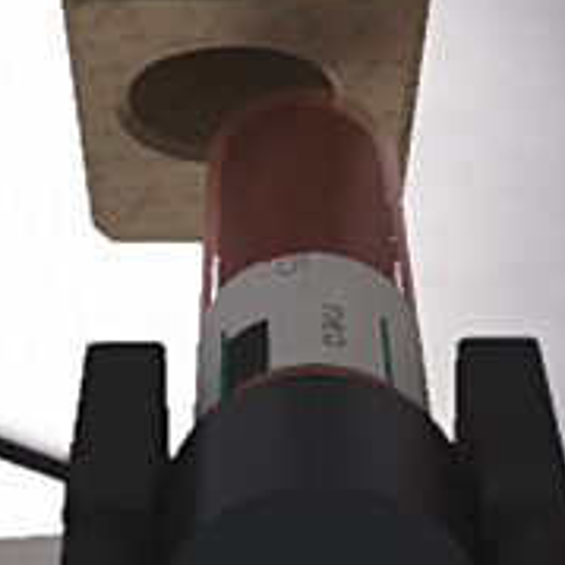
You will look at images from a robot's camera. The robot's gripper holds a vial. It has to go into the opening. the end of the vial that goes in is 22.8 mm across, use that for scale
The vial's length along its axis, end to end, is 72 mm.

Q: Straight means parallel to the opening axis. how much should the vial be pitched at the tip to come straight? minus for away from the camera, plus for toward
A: +31°
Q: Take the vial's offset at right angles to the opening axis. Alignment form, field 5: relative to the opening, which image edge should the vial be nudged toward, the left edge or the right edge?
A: Left edge
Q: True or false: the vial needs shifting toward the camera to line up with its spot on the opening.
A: True
